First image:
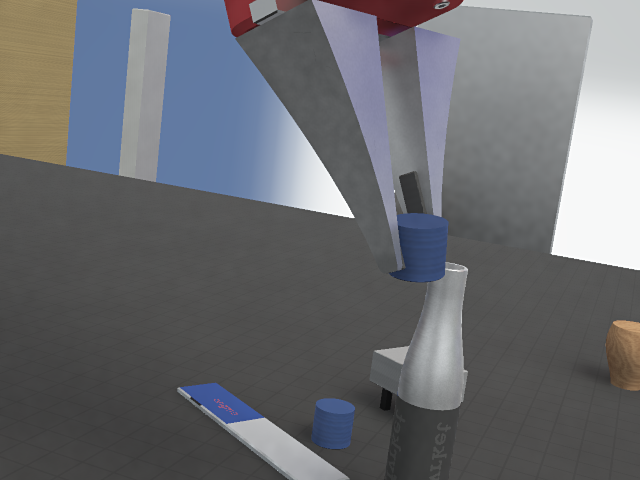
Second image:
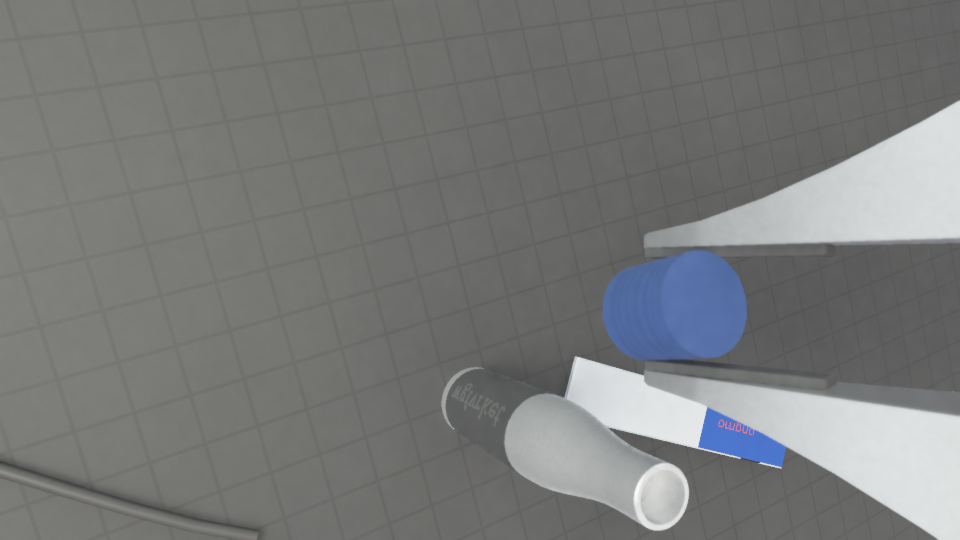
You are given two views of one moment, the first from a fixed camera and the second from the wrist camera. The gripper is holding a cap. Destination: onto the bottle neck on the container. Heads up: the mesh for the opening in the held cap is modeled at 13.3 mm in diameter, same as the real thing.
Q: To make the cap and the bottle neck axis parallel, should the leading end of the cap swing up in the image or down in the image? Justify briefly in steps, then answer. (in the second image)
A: Leading end at (641, 313)
10 mm back along its center line: (680, 307)
If it were straight, that would be at (680, 316)
The difference has a component of 9.2 px up in the image
At about 6.15 px/mm, that's 9.2 / 6.15 = 1.5 mm
Its rear end leans asin(1.5 / 10) = 9° that way, so its leading end points down in the image
Final answer: Up

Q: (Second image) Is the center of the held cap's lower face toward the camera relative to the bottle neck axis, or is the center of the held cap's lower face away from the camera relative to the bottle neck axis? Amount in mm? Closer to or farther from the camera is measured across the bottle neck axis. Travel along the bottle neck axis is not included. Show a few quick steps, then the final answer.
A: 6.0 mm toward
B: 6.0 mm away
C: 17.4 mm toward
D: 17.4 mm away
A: The second image: leading end at (641, 313), bottle neck at (663, 497)
The first image: leading end at (416, 273), bottle neck at (449, 266)
Let g be the gap along the axis, d the offset away from the second image's camera, and s the offset downward in the second image
s ≈ -30.2 mm
In the second image it looks -14.8 mm out along the axis: 0.67 g + 0.73 d + 0.13 s = -14.8
In the first image it looks -3.5 mm out along the axis: 0.98 g + 0.13 d + 0.13 s = -3.5
Solving: g = 2.7 mm, d = -17.4 mm
Final answer: C
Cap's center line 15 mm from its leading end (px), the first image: (418, 223)
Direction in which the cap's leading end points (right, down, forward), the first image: [-0.02, 0.96, 0.29]
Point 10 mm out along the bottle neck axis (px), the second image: (701, 516)
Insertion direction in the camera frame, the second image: [-0.39, 0.00, 0.92]
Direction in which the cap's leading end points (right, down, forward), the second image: [-0.39, 0.15, 0.91]
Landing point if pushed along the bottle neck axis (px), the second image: (632, 312)
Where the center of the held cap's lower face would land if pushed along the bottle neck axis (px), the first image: (414, 282)

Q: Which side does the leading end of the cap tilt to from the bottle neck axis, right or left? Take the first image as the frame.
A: Right

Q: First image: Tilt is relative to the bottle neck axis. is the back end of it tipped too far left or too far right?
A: left
